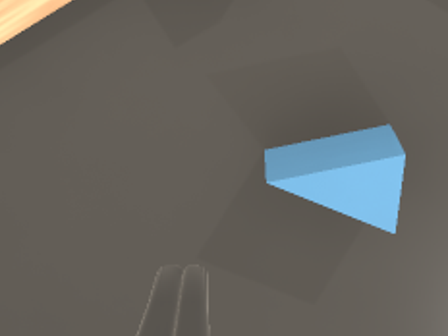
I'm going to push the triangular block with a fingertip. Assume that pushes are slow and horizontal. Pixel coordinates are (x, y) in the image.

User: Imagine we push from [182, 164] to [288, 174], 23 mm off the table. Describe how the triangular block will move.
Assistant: It slides along with almost no turn.
